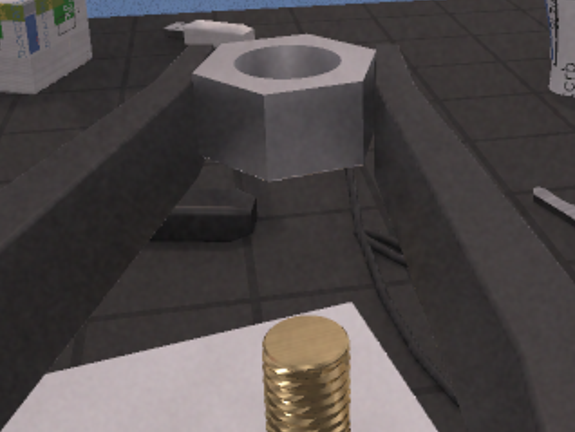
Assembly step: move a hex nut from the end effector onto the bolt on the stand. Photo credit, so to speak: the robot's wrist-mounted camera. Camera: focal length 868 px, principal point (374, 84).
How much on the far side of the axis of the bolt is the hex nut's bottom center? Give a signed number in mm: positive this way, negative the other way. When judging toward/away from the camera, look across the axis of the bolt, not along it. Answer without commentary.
-1.8
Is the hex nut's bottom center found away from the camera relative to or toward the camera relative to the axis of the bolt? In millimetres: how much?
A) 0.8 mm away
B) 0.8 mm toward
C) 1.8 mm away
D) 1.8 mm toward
D
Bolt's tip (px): (305, 339)
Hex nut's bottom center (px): (290, 141)
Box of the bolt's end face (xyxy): [265, 315, 346, 365]
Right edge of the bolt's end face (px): (346, 336)
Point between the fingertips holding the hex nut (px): (295, 87)
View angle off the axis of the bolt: 53.6 deg
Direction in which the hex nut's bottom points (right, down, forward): [0.00, 0.94, 0.34]
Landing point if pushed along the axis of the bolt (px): (298, 346)
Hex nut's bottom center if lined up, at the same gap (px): (299, 136)
